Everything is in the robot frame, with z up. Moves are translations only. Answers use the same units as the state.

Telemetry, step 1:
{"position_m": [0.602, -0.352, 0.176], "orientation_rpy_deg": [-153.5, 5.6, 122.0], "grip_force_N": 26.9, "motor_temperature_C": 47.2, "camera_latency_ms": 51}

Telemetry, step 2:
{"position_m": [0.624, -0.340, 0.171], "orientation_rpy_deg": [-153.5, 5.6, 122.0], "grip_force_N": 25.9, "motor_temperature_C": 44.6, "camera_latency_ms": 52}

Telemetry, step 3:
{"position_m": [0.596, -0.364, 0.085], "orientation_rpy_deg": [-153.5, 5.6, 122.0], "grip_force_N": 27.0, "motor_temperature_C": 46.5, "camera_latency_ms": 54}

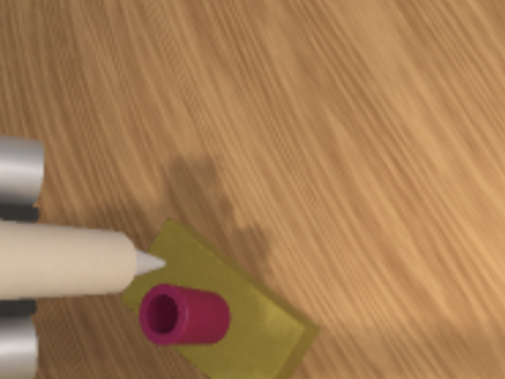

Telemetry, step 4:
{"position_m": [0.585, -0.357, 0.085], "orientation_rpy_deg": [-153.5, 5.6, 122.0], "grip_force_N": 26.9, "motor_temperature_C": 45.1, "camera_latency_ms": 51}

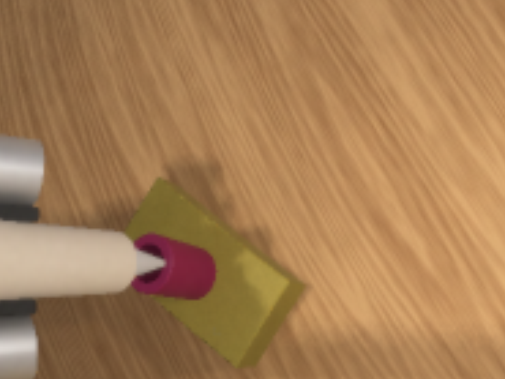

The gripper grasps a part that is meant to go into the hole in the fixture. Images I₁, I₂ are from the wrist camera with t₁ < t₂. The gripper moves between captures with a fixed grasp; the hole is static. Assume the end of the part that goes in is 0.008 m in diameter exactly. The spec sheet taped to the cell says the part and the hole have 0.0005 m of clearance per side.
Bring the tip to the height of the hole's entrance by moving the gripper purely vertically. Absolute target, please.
[0.585, -0.357, 0.085]
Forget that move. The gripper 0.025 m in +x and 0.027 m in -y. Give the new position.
[0.610, -0.384, 0.085]
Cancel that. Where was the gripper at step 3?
[0.596, -0.364, 0.085]
